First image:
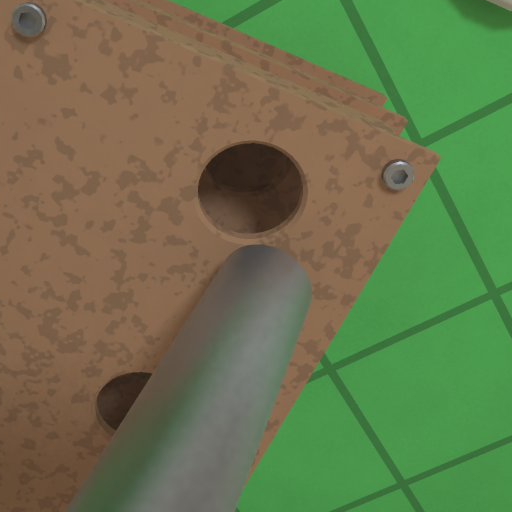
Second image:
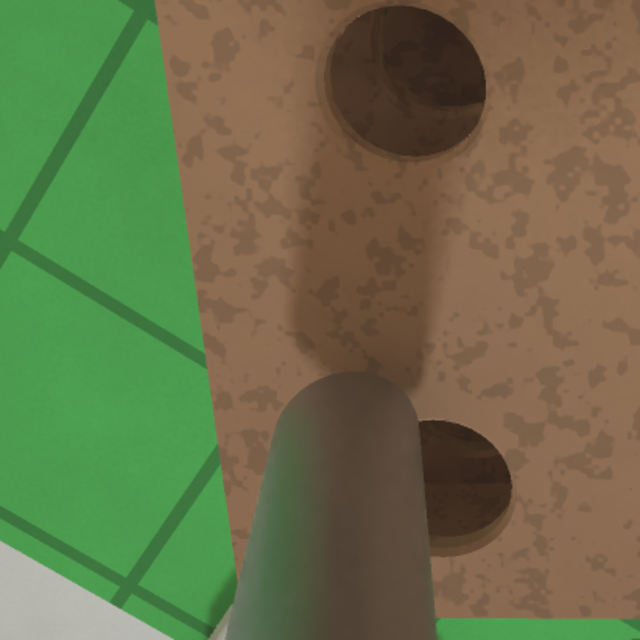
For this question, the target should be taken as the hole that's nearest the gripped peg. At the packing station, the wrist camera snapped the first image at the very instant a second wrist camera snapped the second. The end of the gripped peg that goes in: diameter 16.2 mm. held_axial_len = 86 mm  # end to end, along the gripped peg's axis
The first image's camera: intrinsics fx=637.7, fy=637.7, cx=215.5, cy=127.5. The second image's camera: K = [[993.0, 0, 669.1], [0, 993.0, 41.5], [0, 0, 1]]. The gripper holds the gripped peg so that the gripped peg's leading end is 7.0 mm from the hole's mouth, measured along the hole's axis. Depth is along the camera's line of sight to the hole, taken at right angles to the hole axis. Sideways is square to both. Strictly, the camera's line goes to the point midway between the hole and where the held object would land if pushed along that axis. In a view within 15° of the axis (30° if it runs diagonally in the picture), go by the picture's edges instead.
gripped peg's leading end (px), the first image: (265, 286)
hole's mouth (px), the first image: (250, 194)
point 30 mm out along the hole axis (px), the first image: (263, 294)
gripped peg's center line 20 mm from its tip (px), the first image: (226, 363)
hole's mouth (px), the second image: (437, 489)
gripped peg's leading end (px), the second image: (347, 440)
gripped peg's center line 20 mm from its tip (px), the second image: (340, 534)
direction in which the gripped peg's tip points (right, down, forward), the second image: [-0.28, -0.06, 0.96]
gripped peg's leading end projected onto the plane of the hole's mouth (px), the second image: (366, 404)
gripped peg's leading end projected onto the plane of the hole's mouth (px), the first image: (262, 264)

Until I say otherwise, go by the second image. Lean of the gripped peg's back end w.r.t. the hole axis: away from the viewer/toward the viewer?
toward

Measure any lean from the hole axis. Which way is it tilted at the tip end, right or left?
left

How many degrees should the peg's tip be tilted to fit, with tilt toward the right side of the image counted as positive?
12°

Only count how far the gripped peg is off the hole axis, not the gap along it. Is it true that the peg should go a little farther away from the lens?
Yes

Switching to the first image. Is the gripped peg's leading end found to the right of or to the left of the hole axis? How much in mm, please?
0.4 mm right

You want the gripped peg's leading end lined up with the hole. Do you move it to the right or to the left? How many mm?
0.4 mm left
